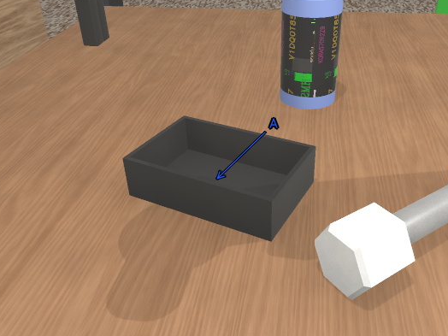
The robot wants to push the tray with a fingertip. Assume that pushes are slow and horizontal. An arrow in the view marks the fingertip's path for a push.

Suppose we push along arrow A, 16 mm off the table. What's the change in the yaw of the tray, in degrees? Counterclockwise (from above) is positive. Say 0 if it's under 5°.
0
